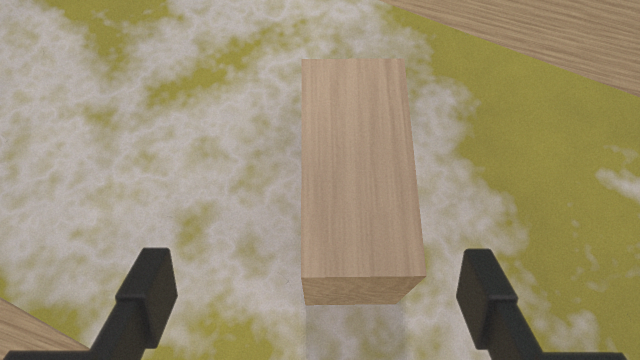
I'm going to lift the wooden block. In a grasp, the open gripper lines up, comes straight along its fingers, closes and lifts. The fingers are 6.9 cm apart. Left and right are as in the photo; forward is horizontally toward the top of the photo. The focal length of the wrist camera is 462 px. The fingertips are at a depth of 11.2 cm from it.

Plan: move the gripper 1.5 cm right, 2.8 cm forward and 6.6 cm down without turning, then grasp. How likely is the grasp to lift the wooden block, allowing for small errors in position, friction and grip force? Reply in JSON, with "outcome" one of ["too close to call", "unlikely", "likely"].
{"outcome": "likely"}

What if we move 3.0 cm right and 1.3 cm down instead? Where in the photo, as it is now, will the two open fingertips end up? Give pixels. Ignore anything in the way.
[301, 283] and [558, 284]

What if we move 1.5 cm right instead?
[235, 272] and [519, 273]

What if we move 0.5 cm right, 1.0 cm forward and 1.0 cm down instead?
[207, 243] and [460, 244]

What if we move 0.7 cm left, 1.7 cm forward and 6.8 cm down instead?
[211, 265] and [387, 266]

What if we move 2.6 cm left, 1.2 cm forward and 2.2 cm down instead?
[112, 247] and [344, 248]

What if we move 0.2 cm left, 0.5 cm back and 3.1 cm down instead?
[195, 310] and [425, 311]

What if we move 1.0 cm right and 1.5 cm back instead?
[210, 335] and [510, 336]

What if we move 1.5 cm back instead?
[166, 337] and [466, 338]
